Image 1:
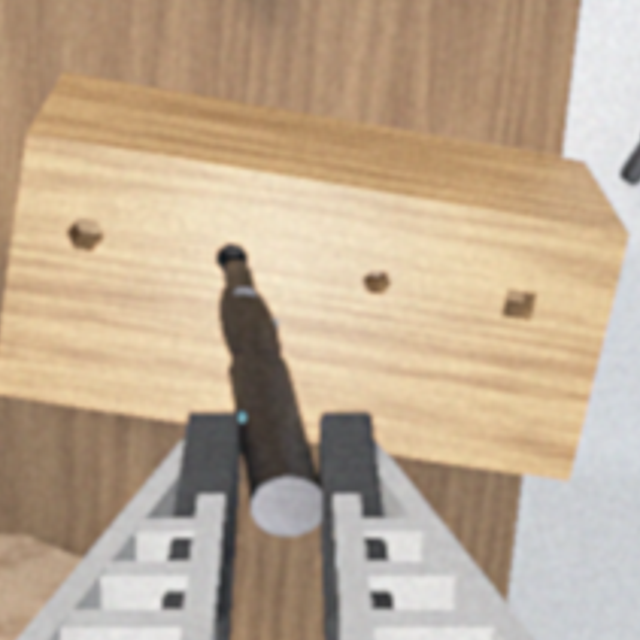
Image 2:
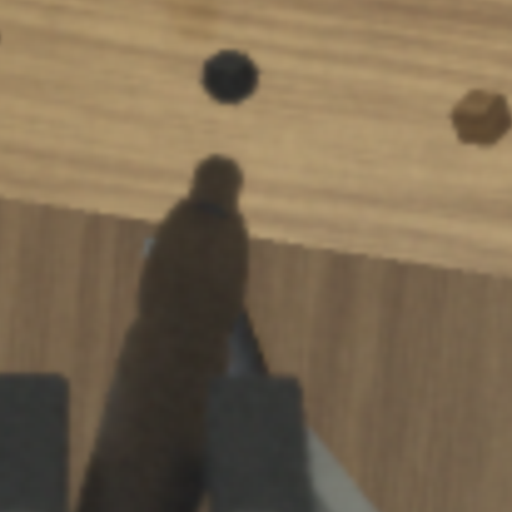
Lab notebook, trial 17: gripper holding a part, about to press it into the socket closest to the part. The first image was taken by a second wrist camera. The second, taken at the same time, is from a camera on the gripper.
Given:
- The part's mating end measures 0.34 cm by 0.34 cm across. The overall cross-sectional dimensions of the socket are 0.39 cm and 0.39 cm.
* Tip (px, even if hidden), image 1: [236, 270]
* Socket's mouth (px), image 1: [232, 258]
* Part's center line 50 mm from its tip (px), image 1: [281, 475]
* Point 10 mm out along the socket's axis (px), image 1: [229, 288]
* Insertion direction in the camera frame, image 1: [-0.03, -0.26, 0.97]
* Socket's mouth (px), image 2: [230, 77]
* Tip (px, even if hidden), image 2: [219, 172]
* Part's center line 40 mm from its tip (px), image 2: [155, 442]
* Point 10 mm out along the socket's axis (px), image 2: [234, 126]
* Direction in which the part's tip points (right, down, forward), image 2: [0.08, -0.25, 0.96]
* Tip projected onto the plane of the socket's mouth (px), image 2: [216, 113]
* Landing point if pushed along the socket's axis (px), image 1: [239, 238]
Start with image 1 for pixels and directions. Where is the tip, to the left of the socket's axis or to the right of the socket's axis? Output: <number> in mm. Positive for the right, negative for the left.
0.7
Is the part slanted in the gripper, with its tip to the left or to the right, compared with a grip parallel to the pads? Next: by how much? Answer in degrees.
Left, 6°
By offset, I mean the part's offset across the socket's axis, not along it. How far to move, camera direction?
2.9 mm away from the camera.
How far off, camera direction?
2.9 mm too close to the camera.
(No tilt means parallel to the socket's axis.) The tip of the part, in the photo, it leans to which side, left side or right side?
left
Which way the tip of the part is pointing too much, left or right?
It points too much to the left.
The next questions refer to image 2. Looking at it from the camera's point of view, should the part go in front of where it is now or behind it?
front
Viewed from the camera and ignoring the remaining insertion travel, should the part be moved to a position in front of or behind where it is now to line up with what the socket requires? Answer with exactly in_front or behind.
in_front
